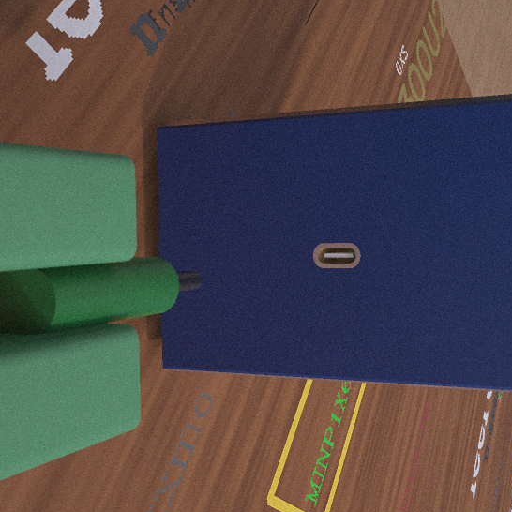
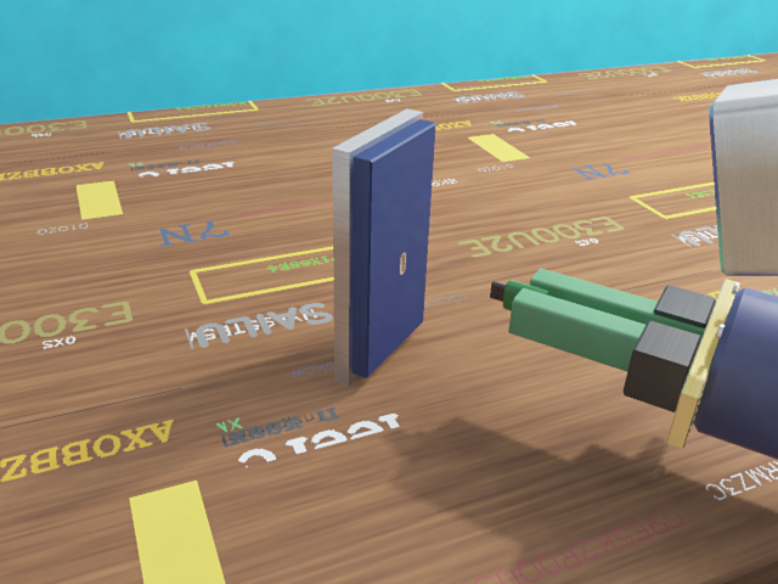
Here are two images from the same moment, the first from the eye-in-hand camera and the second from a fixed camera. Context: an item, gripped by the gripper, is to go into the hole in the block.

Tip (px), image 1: (179, 279)
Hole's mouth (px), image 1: (336, 255)
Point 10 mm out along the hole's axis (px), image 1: (309, 258)
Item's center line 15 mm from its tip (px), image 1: (87, 291)
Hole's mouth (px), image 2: (402, 263)
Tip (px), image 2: (491, 289)
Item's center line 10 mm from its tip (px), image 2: (513, 296)
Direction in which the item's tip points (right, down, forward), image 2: [-0.87, -0.28, 0.42]
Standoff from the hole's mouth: 43.3 mm
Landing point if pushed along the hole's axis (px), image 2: (403, 262)
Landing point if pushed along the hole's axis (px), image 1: (337, 259)

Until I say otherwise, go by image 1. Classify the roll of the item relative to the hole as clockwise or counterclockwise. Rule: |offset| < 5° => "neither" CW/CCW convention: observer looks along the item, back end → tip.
neither

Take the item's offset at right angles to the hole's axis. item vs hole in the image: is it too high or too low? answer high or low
low

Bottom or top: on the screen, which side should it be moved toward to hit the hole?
top

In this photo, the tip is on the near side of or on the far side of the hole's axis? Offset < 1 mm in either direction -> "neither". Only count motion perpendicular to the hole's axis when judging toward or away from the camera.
neither
